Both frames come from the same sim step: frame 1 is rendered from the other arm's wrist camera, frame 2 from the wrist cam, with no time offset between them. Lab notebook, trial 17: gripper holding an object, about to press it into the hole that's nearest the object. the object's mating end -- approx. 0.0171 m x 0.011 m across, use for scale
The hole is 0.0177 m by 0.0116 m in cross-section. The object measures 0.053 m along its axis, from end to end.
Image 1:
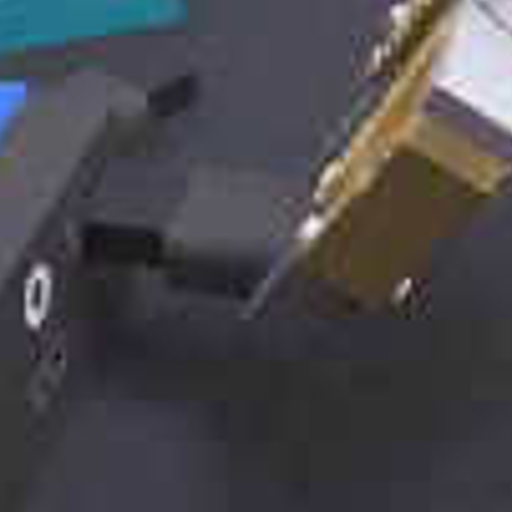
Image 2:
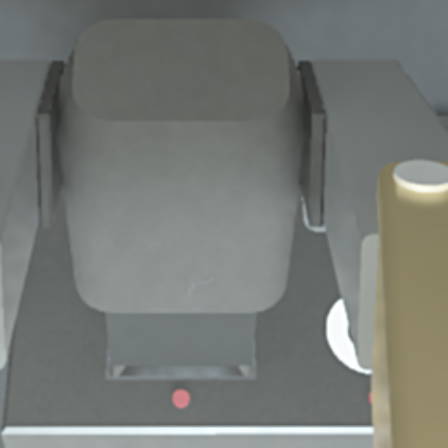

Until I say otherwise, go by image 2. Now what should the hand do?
It's lined up and straight, so push it straight in.

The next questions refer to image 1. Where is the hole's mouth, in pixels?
(85, 215)

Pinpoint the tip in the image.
(96, 216)

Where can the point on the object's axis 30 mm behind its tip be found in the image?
(251, 235)

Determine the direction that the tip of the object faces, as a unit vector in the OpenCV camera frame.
[-0.96, -0.08, 0.26]

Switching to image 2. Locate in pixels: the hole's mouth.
(181, 331)

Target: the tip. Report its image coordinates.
(181, 324)

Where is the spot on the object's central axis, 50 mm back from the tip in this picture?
(181, 84)

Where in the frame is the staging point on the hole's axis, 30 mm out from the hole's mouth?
(179, 207)

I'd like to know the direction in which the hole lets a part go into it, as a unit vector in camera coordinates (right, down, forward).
[0.00, 0.68, 0.74]

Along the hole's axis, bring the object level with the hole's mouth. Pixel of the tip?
(181, 332)

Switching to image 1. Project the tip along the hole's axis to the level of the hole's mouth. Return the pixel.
(84, 214)
